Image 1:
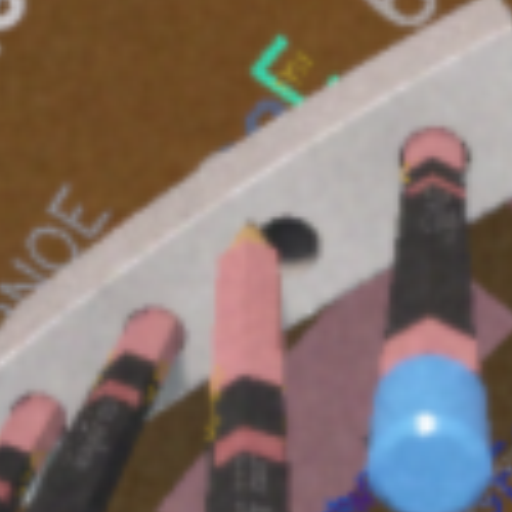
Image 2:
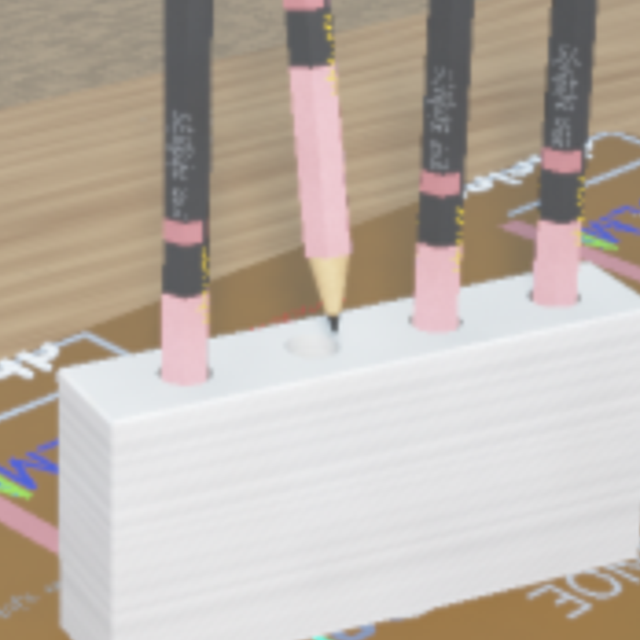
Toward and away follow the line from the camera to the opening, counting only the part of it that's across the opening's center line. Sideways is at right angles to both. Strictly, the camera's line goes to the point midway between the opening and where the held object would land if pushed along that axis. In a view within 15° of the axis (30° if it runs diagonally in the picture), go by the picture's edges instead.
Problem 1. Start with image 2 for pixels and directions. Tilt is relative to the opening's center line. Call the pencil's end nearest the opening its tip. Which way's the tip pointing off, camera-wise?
Toward the camera.
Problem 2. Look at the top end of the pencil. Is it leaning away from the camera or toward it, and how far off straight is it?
Away from the camera, 9.1 degrees
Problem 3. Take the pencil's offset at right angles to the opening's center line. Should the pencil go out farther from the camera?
Yes
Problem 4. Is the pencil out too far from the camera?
No
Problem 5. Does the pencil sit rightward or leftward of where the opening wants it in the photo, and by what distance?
Rightward, 4 mm
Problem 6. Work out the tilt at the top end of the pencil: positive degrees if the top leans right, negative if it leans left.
-6.4°
